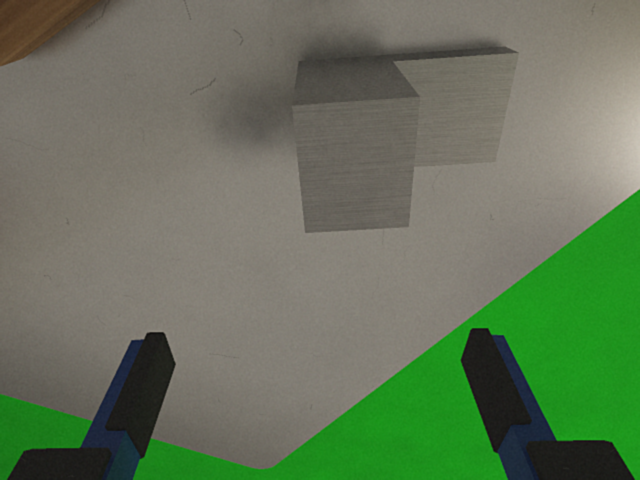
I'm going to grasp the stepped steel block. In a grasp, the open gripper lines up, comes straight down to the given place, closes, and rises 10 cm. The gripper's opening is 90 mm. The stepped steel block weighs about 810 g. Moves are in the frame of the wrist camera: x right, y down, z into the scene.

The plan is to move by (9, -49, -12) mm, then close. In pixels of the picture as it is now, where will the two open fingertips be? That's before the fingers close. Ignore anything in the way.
(187, 180) and (514, 177)

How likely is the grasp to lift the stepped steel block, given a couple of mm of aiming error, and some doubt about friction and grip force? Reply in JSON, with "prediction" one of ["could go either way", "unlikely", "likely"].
{"prediction": "unlikely"}

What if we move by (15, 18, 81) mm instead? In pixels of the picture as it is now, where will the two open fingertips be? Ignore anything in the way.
(260, 340) and (435, 337)

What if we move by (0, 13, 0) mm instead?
(171, 392) and (464, 388)
